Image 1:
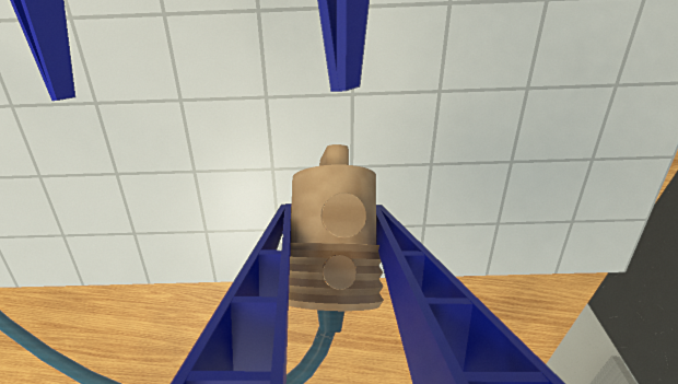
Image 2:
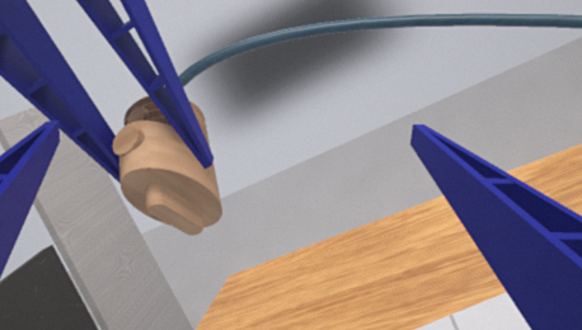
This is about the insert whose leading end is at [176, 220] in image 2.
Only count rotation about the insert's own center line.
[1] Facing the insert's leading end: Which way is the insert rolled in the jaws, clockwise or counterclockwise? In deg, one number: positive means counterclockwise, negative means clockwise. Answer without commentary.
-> +3
